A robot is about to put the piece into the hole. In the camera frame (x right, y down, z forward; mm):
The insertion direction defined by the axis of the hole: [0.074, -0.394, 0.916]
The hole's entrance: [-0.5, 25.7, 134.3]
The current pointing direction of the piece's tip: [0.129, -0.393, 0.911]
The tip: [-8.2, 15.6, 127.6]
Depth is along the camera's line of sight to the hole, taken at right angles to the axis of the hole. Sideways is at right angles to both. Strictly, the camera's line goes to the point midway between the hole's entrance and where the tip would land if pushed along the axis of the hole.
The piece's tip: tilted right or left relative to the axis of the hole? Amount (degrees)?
right, 3°

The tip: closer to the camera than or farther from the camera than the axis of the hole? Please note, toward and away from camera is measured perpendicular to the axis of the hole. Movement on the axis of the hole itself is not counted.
closer

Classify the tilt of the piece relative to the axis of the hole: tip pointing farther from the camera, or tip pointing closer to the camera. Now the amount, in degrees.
closer, 1°

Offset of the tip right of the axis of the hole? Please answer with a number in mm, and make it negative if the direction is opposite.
-9.5
